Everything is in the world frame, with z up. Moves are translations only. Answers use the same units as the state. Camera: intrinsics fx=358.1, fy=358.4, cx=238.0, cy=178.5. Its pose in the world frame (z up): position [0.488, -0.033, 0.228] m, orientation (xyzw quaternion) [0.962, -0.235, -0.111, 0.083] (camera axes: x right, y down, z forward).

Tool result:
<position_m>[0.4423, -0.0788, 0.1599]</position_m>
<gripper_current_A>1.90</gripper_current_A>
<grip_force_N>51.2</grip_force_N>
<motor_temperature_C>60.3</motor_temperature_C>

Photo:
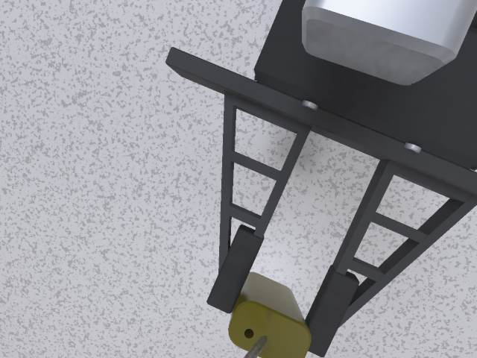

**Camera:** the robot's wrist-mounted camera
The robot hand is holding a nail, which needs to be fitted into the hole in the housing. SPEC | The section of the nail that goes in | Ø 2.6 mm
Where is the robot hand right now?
[0.4423, -0.0788, 0.1599]
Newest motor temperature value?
60.3 C
